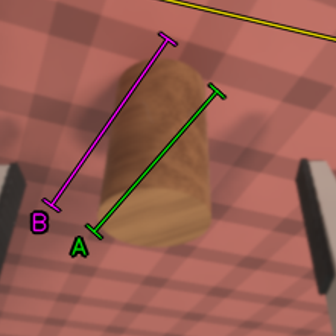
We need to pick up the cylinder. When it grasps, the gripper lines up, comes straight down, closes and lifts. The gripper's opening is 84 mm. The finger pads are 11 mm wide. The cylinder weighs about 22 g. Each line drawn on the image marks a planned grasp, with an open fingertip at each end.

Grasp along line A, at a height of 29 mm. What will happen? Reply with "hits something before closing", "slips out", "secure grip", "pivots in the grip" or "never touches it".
secure grip
